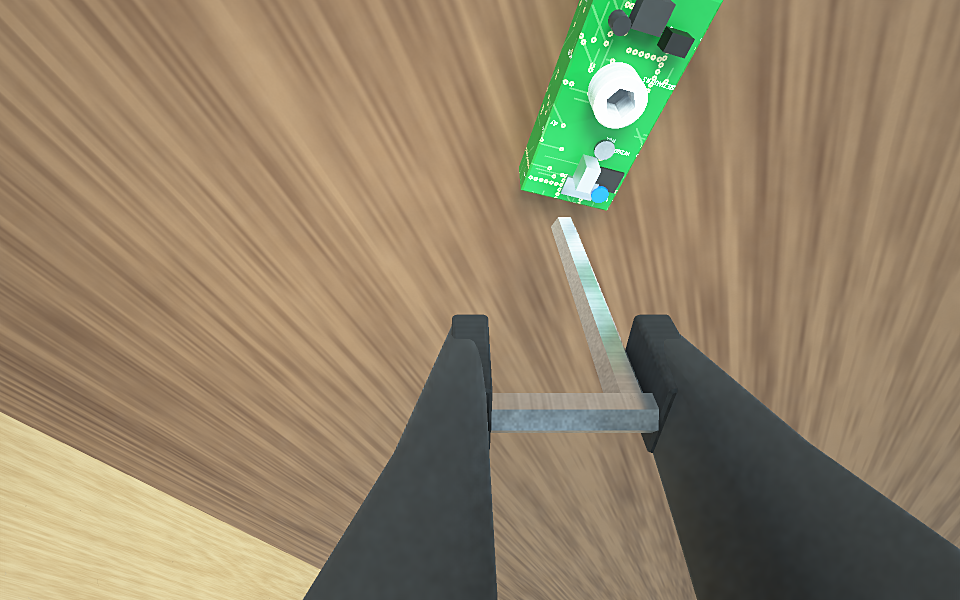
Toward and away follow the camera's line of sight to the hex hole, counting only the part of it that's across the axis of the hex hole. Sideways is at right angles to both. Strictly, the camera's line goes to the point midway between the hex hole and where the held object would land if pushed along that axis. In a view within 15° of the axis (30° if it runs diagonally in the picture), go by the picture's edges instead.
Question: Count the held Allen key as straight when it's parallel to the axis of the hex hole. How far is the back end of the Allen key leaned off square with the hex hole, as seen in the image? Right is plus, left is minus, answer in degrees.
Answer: 5°
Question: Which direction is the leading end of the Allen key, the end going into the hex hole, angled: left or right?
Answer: left
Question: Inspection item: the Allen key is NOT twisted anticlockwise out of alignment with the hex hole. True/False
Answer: False
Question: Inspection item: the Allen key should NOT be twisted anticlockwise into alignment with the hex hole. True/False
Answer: True
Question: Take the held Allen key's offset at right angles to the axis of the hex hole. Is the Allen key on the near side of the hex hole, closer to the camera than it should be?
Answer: No
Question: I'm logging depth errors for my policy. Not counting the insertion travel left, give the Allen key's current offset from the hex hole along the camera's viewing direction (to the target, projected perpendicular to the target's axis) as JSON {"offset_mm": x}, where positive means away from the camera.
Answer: {"offset_mm": 31.1}
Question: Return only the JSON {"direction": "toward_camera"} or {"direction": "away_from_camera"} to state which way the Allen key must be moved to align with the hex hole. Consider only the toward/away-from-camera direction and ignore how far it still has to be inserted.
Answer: {"direction": "toward_camera"}
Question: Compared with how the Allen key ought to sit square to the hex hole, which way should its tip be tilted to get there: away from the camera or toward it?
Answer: Toward it
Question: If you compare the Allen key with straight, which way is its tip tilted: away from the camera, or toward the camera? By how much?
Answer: Away from the camera, 7 degrees
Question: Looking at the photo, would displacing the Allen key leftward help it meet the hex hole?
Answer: No
